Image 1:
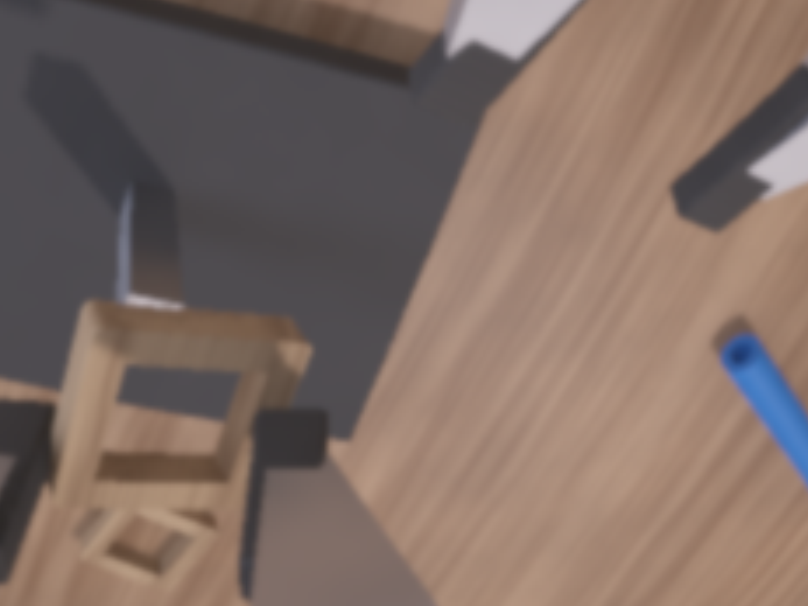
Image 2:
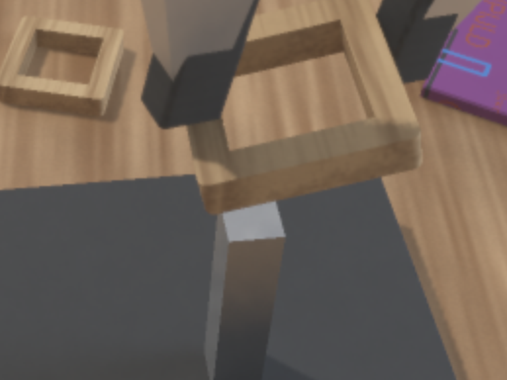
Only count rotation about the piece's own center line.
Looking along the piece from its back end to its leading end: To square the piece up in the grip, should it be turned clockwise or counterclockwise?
Counterclockwise
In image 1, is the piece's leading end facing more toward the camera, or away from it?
Away
